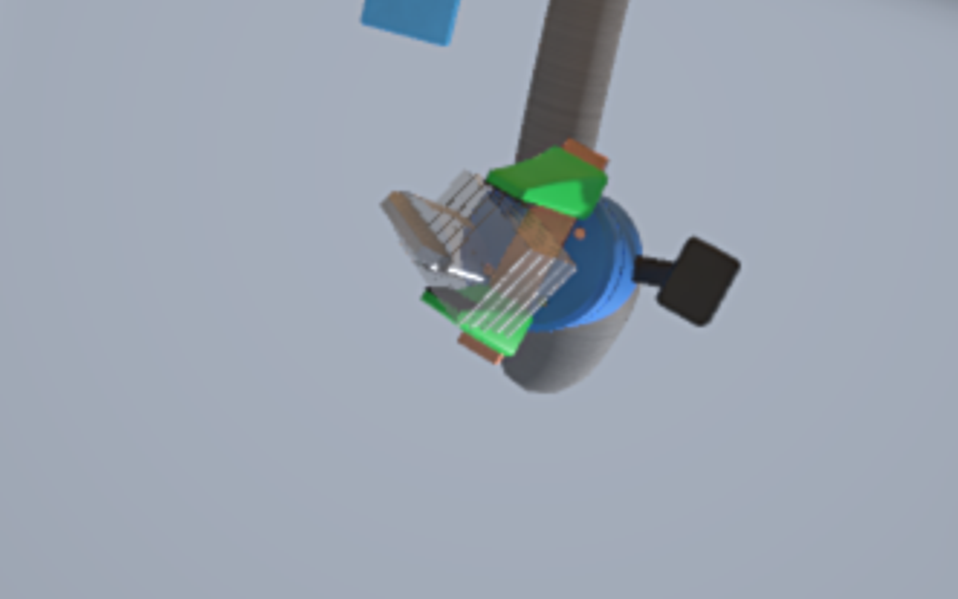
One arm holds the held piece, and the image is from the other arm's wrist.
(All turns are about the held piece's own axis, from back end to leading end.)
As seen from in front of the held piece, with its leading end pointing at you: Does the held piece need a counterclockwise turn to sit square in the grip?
yes
